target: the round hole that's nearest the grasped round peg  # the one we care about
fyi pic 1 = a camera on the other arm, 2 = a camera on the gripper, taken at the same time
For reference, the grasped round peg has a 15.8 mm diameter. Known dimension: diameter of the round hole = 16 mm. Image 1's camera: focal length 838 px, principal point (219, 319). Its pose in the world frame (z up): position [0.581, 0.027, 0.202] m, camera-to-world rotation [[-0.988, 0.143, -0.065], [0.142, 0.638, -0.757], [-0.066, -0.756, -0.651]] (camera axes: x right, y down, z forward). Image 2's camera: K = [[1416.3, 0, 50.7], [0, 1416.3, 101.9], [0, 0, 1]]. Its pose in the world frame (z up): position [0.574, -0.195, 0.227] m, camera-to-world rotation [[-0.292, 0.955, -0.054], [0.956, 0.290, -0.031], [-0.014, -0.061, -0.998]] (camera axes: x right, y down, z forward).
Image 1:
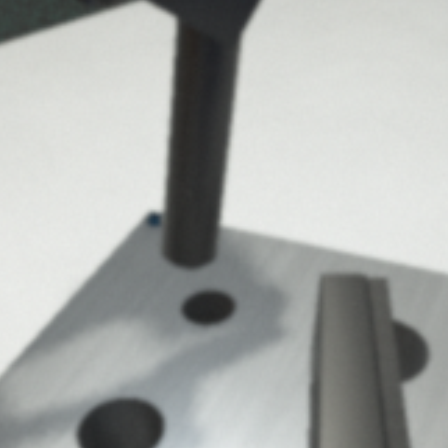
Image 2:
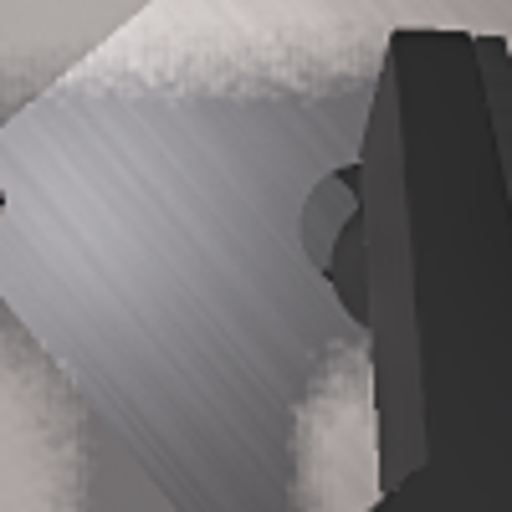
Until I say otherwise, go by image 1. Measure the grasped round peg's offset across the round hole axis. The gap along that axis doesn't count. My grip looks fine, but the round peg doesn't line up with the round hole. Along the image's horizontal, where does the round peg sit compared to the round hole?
To the left of it.
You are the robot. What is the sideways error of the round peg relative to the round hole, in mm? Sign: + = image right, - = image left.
-4.1 mm
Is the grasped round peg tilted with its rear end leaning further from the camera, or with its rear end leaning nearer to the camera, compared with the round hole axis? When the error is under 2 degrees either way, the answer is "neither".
further
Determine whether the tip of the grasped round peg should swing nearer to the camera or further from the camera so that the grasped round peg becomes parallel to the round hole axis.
further
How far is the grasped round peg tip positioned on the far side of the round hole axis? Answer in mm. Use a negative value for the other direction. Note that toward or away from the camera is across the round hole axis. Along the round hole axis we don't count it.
-1.5
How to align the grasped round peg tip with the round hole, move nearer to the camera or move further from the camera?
further
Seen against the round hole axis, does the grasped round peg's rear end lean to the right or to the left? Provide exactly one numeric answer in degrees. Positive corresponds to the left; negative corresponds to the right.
-10
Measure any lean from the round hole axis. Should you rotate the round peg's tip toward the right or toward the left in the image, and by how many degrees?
Toward the right, 10°
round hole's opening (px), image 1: (208, 307)
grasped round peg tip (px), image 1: (188, 258)
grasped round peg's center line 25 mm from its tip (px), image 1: (196, 173)
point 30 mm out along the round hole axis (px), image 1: (199, 219)
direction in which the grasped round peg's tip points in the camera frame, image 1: [-0.10, 0.82, 0.57]
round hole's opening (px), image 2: (363, 227)
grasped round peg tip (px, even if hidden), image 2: (398, 271)
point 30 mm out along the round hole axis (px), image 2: (421, 235)
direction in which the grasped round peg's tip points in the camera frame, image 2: [0.03, 0.25, 0.97]
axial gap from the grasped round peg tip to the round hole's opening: 19.1 mm
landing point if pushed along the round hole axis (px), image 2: (363, 262)
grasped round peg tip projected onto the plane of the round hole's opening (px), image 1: (194, 312)
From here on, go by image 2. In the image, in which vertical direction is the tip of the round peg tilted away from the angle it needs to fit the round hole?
Down
